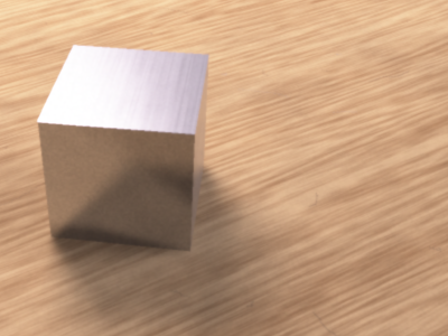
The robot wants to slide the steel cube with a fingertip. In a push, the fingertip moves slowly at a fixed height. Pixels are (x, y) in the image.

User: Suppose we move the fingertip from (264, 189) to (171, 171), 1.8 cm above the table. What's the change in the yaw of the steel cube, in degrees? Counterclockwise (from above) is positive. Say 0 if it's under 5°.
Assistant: 0
